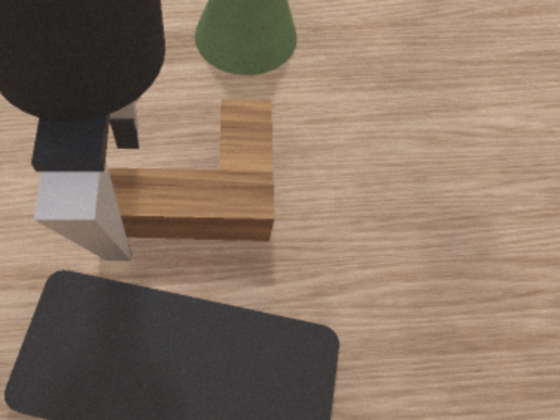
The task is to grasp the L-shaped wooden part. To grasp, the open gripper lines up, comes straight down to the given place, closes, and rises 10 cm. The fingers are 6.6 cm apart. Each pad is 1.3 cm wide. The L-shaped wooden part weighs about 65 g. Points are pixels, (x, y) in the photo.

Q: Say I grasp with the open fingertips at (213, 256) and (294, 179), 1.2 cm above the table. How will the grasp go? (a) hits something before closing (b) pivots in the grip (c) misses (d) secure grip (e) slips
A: e
